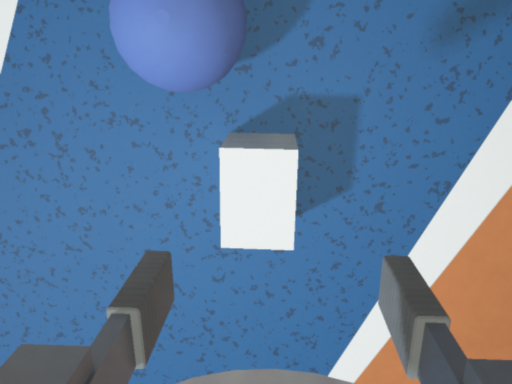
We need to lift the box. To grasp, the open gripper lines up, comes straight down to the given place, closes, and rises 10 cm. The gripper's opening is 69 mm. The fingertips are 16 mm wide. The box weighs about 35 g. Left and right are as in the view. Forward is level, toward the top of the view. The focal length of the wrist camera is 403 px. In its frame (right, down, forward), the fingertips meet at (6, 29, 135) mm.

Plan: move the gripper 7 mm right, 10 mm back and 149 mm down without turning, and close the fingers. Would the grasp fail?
Yes

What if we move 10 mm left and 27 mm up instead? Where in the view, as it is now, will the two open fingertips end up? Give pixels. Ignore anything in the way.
(114, 326) and (367, 333)

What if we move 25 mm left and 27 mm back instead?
(109, 340) and (300, 346)

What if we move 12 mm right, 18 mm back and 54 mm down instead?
(227, 252) and (373, 255)
